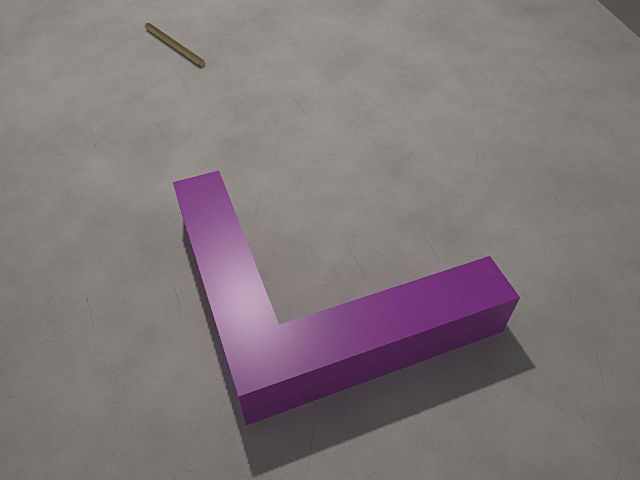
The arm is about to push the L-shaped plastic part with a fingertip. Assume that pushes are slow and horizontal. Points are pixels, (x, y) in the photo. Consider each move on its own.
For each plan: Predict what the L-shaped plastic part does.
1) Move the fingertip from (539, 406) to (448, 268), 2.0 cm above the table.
It slides, and turns counterclockwise by about 20° (seen from above).
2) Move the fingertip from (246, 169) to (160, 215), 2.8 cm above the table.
It slides, and turns counterclockwise by about 25° (seen from above).
